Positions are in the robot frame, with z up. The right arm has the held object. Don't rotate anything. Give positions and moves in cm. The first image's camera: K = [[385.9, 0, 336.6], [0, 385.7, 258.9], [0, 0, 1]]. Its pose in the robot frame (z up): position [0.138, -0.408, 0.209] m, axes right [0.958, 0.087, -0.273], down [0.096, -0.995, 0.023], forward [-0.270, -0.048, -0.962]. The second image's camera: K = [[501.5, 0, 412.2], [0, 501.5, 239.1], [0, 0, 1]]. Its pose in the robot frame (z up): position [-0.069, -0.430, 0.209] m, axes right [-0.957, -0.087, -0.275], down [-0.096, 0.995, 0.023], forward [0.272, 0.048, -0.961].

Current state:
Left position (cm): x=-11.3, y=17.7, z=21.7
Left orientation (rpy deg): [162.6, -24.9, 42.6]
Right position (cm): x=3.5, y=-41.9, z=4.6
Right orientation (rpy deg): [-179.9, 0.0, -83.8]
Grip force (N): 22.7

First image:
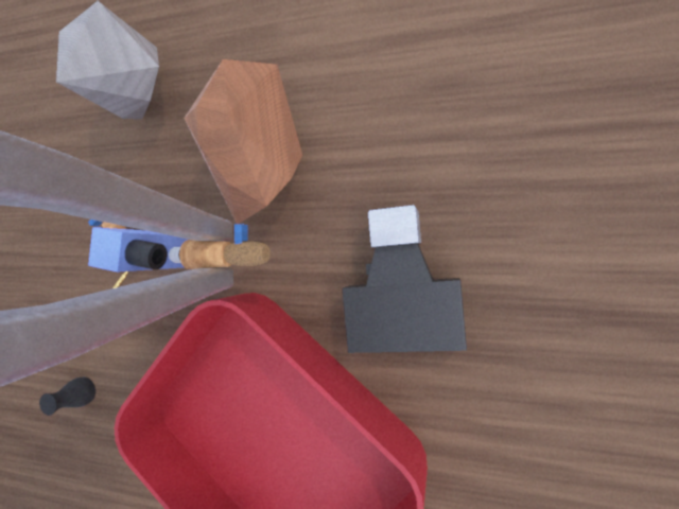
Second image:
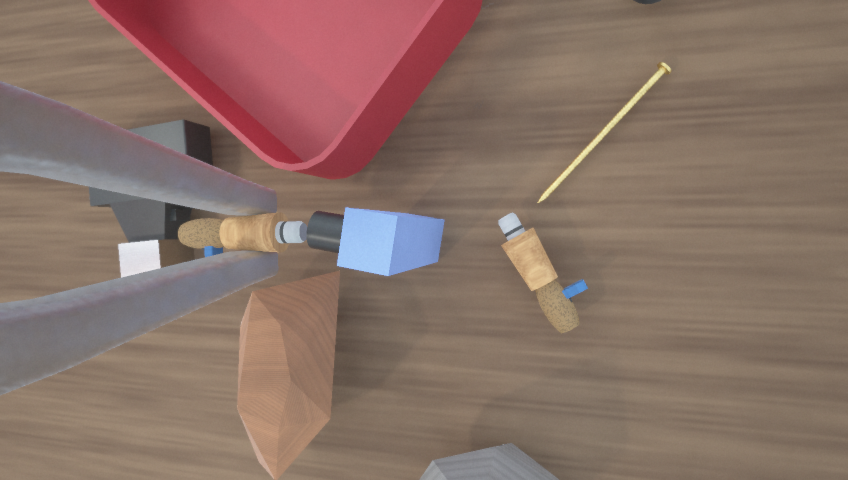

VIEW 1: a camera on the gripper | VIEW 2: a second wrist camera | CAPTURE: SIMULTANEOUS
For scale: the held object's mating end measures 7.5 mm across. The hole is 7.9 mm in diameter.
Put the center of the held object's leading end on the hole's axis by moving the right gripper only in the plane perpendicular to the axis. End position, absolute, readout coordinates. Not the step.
x=3.5, y=-42.1, z=4.9
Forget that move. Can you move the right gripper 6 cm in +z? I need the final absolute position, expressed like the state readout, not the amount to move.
x=3.5, y=-41.9, z=10.6
